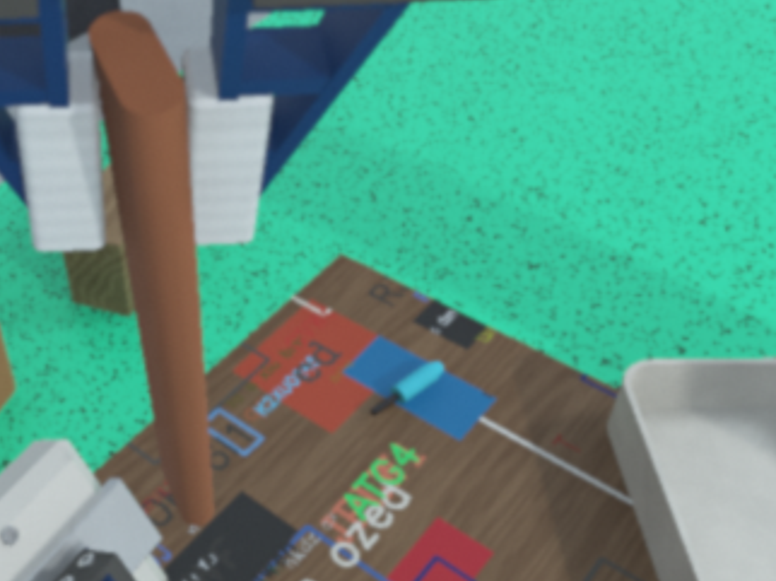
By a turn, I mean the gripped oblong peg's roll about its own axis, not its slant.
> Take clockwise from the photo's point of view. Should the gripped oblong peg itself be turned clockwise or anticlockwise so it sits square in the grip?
Clockwise
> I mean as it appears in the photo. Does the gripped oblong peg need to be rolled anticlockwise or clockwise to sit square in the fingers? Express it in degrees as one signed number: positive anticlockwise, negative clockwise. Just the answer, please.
-17
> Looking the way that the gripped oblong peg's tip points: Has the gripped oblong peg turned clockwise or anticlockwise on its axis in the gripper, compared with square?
Anticlockwise
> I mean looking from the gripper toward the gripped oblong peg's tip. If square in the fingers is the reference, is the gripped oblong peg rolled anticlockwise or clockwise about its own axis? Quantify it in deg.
Anticlockwise, 17°
